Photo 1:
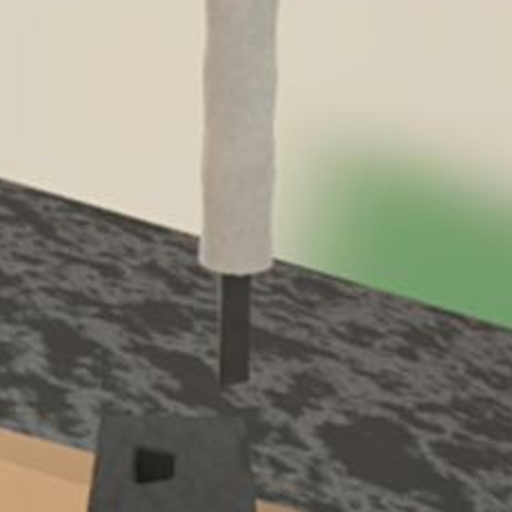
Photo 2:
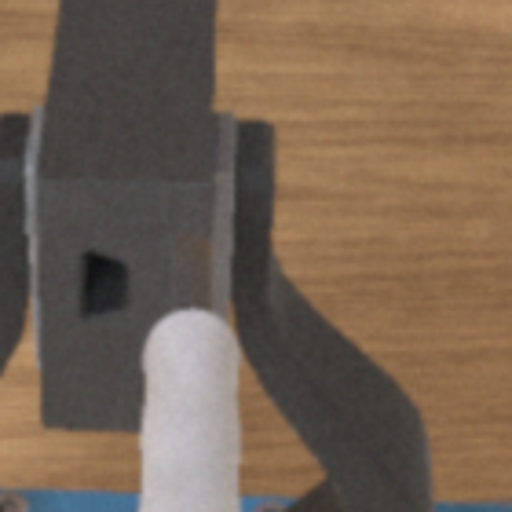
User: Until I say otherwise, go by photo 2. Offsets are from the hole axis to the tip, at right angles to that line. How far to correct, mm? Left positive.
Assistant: 8 mm
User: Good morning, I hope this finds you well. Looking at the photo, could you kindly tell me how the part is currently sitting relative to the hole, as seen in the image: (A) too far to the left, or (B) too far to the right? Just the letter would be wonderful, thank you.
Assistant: B
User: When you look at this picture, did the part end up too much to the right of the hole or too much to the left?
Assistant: right
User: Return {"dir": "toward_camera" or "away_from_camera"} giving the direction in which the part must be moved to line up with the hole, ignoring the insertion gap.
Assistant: {"dir": "away_from_camera"}
